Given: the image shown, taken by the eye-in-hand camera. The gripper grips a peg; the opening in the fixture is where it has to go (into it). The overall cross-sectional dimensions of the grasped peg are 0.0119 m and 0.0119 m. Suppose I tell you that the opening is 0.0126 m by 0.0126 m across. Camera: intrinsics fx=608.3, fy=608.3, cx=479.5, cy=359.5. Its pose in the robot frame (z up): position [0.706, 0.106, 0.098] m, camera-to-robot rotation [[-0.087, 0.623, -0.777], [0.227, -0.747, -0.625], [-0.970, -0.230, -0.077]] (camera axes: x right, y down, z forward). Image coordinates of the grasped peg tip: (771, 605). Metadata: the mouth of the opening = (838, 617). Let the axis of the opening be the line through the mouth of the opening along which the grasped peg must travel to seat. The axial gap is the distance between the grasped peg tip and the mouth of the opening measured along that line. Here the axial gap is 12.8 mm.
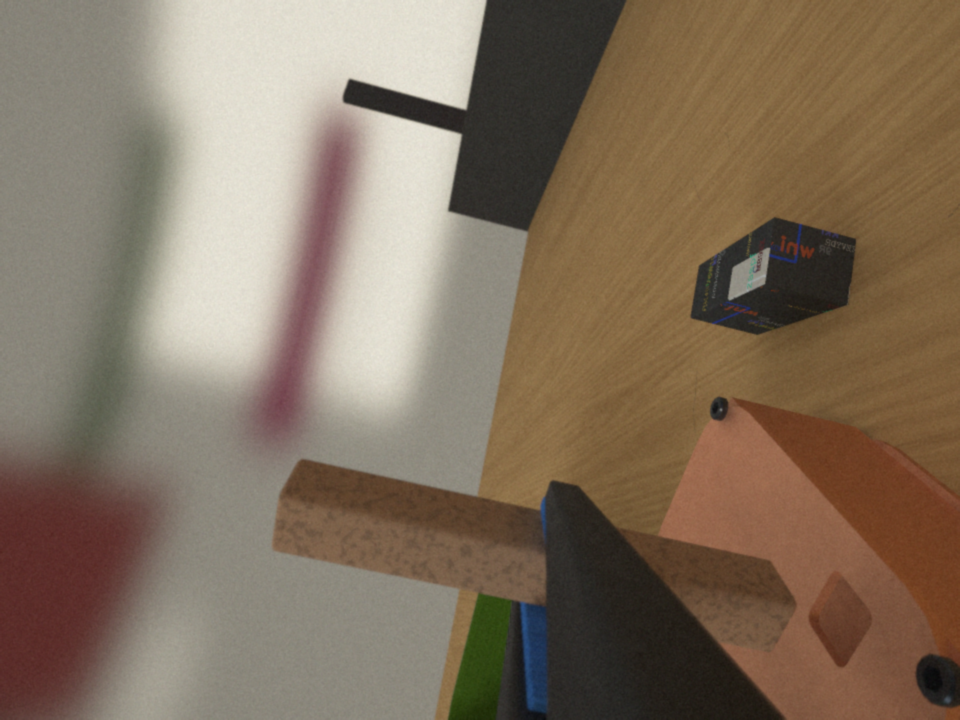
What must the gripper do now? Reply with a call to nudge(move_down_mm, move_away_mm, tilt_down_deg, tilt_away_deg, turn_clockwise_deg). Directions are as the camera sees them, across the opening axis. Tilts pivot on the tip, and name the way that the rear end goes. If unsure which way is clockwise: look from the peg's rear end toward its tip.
nudge(-0.3, 0.0, 0, 0, 0)
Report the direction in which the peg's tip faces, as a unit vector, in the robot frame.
[0.00, 0.00, -1.00]
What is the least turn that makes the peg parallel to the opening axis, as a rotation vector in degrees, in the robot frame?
[0, 0, 0]
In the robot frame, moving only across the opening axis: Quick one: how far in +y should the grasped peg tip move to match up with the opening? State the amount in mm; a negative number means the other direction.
0.2
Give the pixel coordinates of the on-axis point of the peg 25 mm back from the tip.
(636, 576)
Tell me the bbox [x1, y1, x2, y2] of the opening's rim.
[805, 566, 875, 673]
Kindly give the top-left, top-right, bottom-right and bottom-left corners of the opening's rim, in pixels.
(835, 566), (875, 618), (841, 673), (805, 617)
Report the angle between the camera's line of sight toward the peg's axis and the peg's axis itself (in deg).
58
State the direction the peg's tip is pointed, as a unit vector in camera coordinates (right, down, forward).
[0.97, 0.23, 0.08]
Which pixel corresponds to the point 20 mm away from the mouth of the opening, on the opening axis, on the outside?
(732, 595)
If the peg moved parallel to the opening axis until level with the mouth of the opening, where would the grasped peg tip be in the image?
(837, 619)
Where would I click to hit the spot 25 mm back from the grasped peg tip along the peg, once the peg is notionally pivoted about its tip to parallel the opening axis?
(636, 576)
